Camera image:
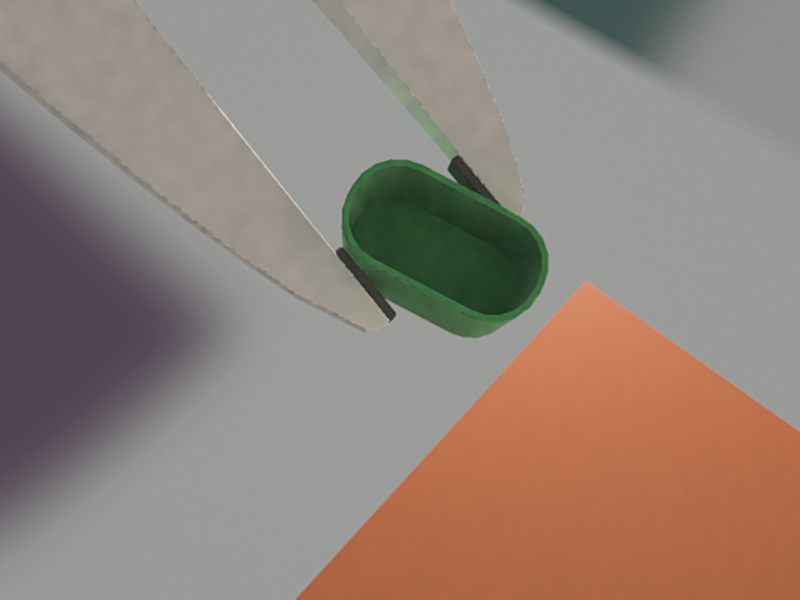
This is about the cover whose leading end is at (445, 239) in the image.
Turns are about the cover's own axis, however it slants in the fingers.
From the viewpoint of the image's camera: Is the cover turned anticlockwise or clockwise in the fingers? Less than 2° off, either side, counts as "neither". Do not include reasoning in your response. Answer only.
anticlockwise
